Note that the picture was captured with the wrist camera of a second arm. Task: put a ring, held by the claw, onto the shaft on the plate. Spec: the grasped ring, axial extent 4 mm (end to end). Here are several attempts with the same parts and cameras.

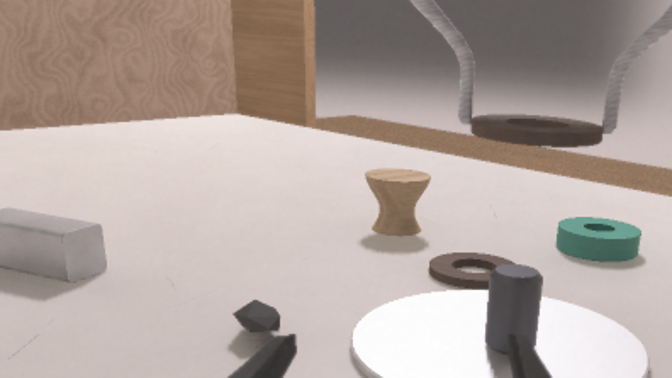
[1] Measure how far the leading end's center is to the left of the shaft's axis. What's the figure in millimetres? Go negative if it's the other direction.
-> -2.0
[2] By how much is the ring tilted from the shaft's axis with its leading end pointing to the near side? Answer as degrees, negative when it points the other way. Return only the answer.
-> 0
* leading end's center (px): (535, 136)
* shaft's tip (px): (517, 270)
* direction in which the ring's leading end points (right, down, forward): [-0.06, 0.91, 0.40]

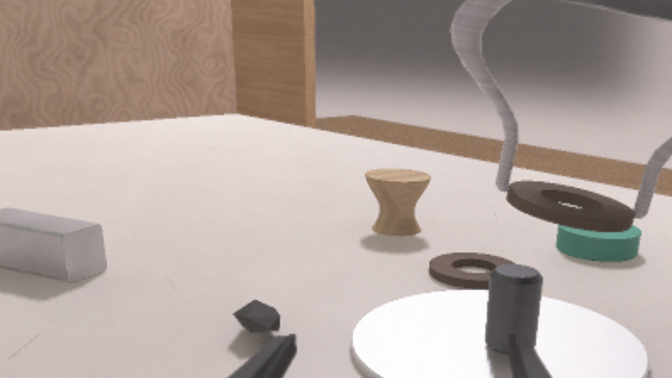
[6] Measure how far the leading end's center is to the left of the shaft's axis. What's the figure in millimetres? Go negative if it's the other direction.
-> -15.8
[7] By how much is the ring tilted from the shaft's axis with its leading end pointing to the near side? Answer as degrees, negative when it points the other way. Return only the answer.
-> 0
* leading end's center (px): (568, 211)
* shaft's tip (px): (517, 270)
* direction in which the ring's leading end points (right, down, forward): [-0.18, 0.89, 0.41]

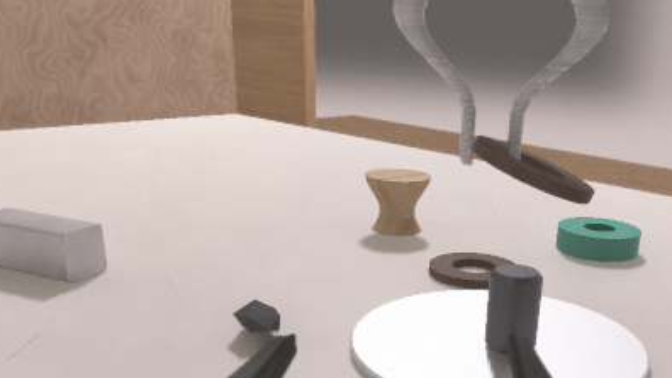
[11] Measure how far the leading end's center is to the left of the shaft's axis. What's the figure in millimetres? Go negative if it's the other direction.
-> -1.6
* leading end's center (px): (530, 175)
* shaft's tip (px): (517, 270)
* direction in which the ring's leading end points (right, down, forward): [-0.39, 0.84, 0.37]

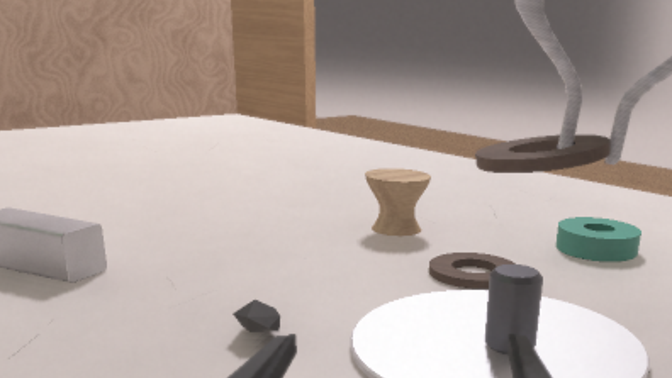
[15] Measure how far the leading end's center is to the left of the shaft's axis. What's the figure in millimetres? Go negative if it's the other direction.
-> -5.0
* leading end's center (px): (542, 159)
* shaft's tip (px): (517, 270)
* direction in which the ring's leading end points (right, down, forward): [0.11, 0.91, 0.39]
